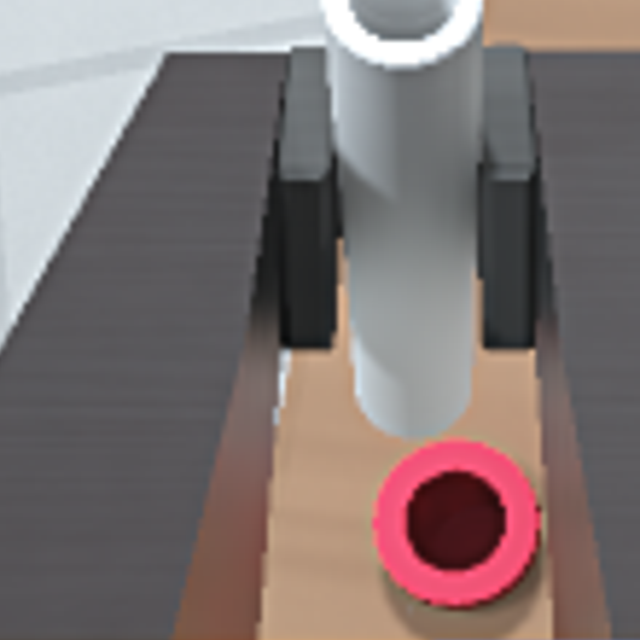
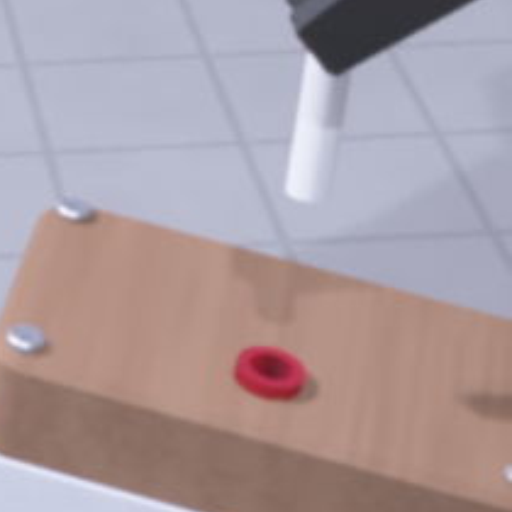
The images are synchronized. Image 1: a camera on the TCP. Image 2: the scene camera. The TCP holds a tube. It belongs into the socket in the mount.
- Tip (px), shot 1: (413, 383)
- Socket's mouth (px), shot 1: (455, 521)
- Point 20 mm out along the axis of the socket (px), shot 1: (408, 458)
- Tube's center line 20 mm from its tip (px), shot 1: (410, 253)
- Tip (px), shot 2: (308, 193)
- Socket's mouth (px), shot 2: (271, 366)
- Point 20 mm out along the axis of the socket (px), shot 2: (304, 260)
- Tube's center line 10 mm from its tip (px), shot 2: (318, 130)
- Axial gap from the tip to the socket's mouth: 31 mm
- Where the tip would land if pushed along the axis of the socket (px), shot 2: (258, 357)
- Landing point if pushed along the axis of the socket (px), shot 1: (483, 489)

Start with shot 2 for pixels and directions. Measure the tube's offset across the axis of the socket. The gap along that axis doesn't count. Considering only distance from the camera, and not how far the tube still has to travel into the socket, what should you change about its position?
Move it closer to the camera

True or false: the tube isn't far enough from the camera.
False

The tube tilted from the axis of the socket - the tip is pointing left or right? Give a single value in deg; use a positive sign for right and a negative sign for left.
+7

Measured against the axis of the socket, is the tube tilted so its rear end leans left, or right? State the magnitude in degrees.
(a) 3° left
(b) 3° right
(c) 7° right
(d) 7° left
d

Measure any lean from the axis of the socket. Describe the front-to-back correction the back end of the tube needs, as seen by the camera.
Leaning toward the camera

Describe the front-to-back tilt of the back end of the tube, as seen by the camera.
Leaning away from the camera

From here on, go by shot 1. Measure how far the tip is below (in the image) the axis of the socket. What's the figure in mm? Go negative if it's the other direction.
-2

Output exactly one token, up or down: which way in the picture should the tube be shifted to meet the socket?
down
